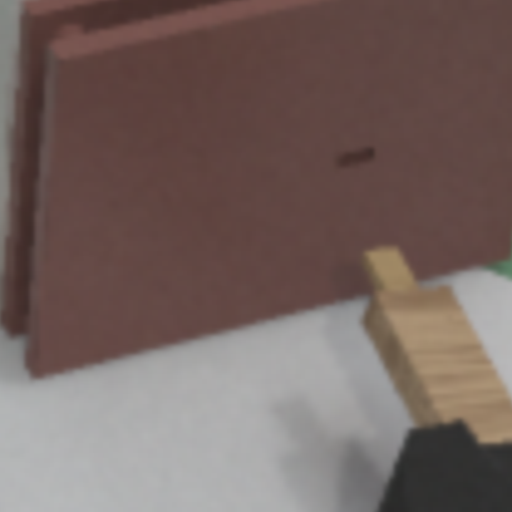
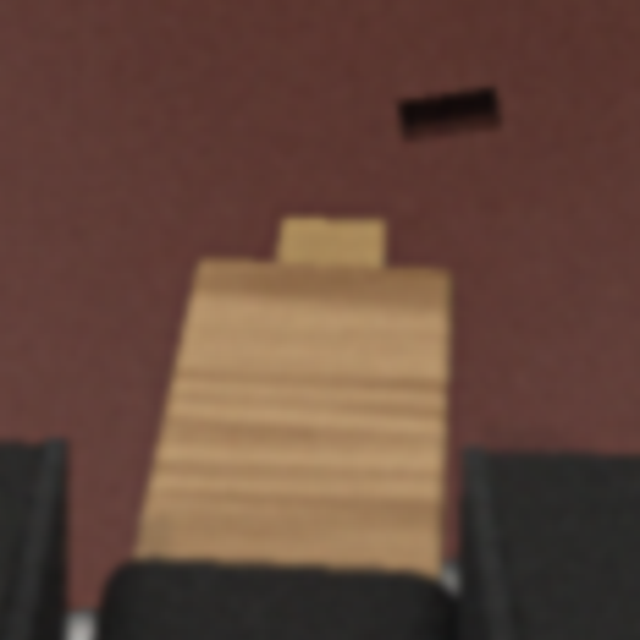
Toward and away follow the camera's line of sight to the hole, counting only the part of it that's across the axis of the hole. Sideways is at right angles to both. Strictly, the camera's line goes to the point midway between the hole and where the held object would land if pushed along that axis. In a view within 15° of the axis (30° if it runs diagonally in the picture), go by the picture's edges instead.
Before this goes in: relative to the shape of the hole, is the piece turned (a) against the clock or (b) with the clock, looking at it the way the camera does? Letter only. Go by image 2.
b
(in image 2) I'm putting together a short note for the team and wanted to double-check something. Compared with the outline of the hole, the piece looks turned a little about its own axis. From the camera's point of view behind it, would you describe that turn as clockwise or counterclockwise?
Clockwise
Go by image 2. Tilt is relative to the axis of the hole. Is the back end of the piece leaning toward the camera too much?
No
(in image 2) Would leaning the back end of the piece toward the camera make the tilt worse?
No
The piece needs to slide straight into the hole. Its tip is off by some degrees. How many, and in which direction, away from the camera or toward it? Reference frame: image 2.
7 degrees, toward the camera.
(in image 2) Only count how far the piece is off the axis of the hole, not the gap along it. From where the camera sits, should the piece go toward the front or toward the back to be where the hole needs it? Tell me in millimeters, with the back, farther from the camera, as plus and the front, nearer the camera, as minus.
-1 mm
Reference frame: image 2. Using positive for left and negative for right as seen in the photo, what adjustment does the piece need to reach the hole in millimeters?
-6 mm
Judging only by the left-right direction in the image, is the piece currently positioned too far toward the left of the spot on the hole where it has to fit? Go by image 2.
Yes
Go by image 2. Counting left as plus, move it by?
-6 mm
